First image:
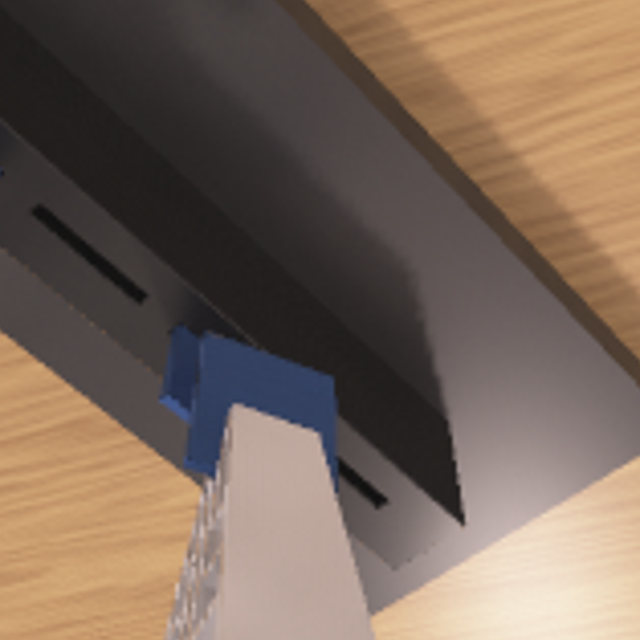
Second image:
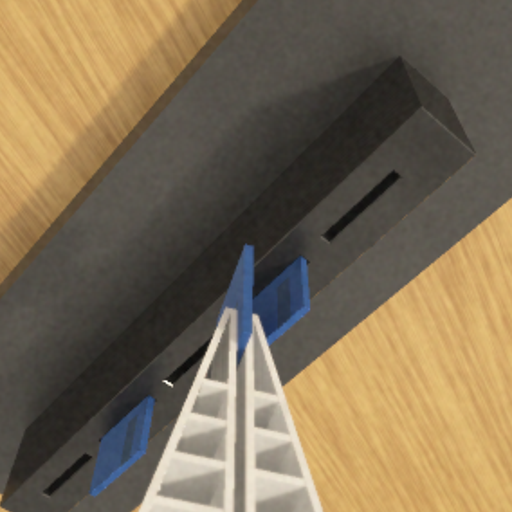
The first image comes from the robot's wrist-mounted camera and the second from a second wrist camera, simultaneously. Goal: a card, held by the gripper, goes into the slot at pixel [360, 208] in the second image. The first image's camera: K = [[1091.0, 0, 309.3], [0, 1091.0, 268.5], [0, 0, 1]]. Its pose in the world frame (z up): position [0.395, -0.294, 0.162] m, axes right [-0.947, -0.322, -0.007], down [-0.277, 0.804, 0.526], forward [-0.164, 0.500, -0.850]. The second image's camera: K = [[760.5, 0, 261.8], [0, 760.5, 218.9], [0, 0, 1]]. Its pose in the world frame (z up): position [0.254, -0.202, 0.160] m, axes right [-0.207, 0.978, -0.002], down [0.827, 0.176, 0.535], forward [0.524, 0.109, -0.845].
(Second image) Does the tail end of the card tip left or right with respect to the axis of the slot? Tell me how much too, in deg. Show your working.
Leading end at x=234, y=283
10 mm back along its center line: x=233, y=309
If it were straight, that would be at x=233, y=309
The difference has a component of 0.1 px right
At about 4.24 px/mm, that's 0.1 / 4.24 = 0.0 mm
Its tail end leans asin(0.0 / 10) = 0° that way
=> 0 degrees
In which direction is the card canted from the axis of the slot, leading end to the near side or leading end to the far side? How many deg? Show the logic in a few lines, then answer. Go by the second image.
Leading end at x=234, y=283
10 mm back along its center line: x=233, y=309
If it were straight, that would be at x=233, y=309
The difference has a component of 0.2 px to the near side
At about 3.34 px/mm, that's 0.2 / 3.34 = 0.1 mm
Its tail end leans asin(0.1 / 10) = 1° that way, so its leading end points to the far side
=> far side, 1 degree
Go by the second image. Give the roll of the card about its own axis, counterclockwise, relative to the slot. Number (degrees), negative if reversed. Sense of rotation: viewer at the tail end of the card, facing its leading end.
23
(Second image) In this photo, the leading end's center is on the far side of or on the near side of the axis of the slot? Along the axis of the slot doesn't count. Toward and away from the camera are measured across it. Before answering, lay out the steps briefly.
The second image: leading end at x=234, y=283, slot at x=360, y=208
The first image: leading end at x=268, y=358, slot at x=342, y=470
Let g be the gap along the axis, d the offset away from the second image's camera, and s the offset to the right in the second image
s ≈ -31.9 mm
In the second image it looks 12.0 mm out along the axis: 0.53 g + 0.84 d + 0.14 s = 12.0
In the first image it looks -19.1 mm out along the axis: 0.67 g - 0.06 d + 0.74 s = -19.1
Solving: g = 8.0 mm, d = 14.5 mm
=> far side
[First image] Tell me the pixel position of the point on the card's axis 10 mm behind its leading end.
x=266, y=394
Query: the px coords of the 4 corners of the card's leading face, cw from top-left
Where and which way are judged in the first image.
x=206, y=329, x=334, y=377, x=329, y=385, x=201, y=339
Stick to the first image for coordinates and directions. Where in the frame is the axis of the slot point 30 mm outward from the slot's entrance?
x=345, y=590
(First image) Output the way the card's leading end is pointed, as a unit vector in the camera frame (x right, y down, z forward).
[0.00, -0.53, 0.85]
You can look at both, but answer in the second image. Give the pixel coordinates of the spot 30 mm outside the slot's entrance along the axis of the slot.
x=375, y=282
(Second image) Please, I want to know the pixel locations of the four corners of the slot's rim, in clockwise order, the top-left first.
x=321, y=237, x=393, y=171, x=400, y=177, x=329, y=242
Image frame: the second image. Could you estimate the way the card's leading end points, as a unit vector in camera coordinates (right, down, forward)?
[0.00, -0.53, 0.85]
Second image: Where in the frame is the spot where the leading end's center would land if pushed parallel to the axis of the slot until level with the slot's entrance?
x=235, y=264
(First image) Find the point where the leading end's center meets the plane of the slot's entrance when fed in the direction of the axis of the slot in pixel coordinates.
x=270, y=332
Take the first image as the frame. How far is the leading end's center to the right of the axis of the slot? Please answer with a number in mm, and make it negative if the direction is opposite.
-13.6
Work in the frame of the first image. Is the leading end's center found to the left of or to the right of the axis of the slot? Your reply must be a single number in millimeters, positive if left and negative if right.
13.6
